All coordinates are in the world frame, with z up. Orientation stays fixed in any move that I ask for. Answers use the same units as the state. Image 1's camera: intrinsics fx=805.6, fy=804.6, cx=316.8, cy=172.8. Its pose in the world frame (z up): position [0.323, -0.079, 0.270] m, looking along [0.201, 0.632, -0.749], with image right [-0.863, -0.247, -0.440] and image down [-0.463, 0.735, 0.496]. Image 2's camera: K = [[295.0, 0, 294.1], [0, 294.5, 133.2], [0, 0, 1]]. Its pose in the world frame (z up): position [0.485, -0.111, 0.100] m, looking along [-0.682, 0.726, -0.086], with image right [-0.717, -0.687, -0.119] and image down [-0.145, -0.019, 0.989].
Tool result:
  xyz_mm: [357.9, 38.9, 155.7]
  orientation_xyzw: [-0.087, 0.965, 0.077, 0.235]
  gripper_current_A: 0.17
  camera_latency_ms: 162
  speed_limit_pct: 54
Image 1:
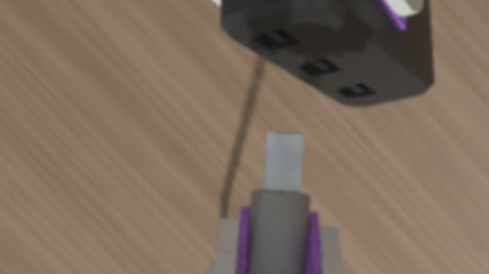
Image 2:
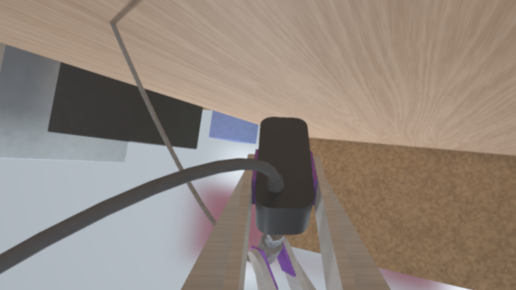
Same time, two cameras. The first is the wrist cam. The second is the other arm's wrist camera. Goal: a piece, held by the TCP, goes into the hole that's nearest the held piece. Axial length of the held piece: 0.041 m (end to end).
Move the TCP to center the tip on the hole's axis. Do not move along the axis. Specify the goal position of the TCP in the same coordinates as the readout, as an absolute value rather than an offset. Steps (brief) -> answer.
Now at [357.9, 38.9, 155.7]
Move by [1.6, 1.3, 0.2]
x: 357.9 + 1.6 = 359.5
y: 38.9 + 1.3 = 40.2
z: 155.7 + 0.2 = 155.9
So: [359.5, 40.2, 155.9]
